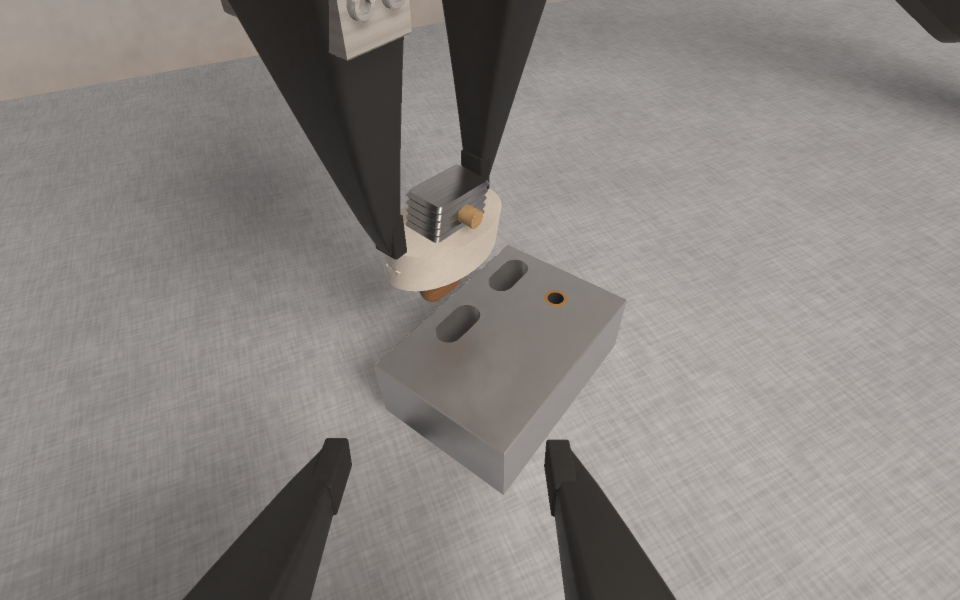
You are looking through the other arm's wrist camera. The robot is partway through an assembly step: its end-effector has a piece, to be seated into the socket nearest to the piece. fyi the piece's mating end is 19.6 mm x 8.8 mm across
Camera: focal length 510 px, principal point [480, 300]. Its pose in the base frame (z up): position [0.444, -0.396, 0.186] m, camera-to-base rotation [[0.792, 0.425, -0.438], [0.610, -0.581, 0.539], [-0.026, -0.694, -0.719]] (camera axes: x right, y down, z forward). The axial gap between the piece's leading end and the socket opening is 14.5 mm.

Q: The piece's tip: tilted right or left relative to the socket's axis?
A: Left
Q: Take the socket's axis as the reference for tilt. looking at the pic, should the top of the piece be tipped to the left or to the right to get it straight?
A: left
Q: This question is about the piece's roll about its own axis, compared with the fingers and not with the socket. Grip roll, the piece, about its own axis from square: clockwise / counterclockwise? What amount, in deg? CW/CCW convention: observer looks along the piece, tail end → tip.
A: 0°
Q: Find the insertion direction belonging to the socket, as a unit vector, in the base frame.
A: [0.00, 0.00, -1.00]
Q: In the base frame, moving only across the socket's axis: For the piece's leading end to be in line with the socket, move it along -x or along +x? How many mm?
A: +x, 8.4 mm
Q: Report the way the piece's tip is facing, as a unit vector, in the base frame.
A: [-0.10, -0.11, -0.99]
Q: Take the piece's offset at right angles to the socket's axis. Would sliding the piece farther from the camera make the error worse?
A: Yes
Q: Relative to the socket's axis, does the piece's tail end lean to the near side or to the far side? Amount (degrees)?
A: 0°
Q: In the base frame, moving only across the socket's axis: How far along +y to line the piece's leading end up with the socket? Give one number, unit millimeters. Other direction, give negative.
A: -0.4
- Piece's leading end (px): [439, 288]
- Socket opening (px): [457, 323]
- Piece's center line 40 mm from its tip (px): [447, 203]
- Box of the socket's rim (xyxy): [435, 304, 480, 342]
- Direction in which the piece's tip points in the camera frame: [-0.12, 0.71, 0.70]
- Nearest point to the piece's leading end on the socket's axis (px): [455, 298]
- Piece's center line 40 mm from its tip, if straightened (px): [430, 204]
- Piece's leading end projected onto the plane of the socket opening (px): [442, 313]
